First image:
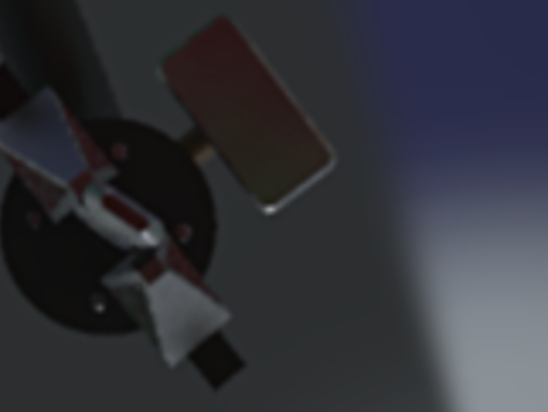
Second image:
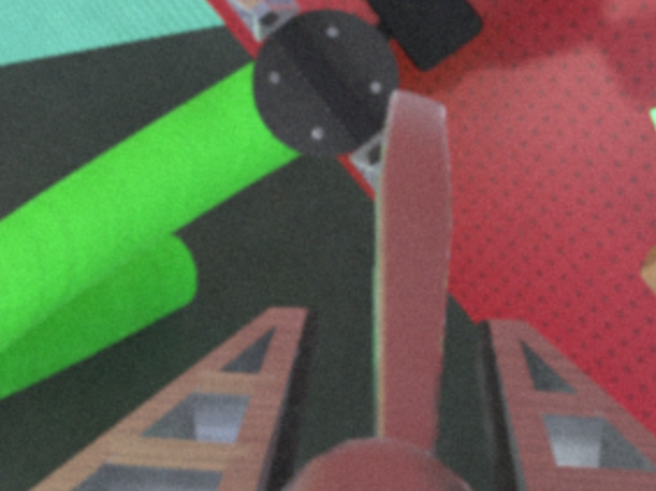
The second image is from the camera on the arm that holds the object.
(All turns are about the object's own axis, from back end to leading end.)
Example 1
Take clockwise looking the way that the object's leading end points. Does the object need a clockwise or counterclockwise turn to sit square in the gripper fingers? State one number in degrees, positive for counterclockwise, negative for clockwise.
17
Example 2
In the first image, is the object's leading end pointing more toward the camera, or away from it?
Toward
